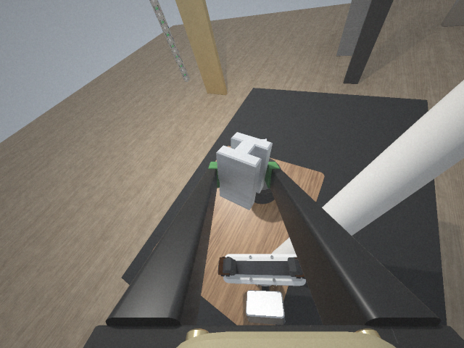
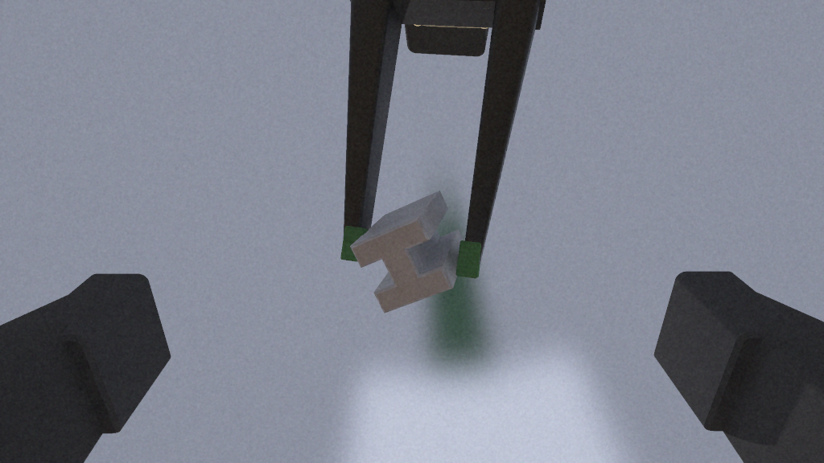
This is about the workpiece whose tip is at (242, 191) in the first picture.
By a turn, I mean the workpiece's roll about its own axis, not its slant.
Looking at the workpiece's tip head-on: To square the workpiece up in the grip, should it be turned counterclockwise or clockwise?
clockwise
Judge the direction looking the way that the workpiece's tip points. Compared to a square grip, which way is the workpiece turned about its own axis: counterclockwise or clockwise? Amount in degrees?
clockwise, 30°
